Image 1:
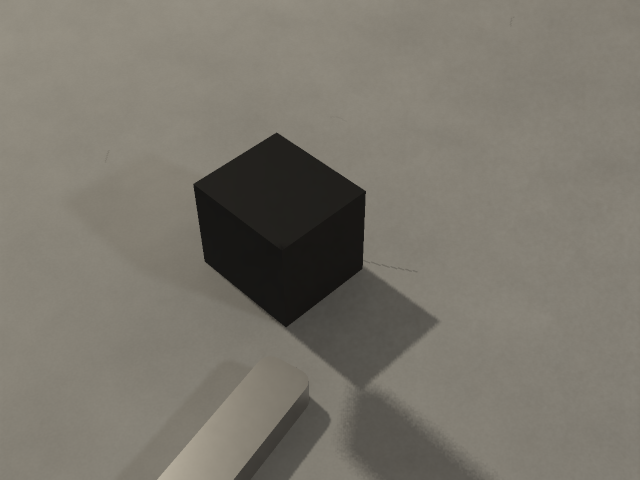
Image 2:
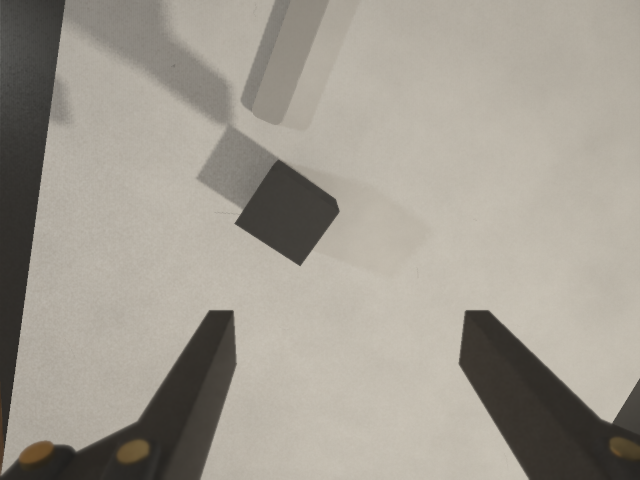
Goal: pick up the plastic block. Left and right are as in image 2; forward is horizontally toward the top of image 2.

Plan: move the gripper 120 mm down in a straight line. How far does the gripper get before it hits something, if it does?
About 95 mm
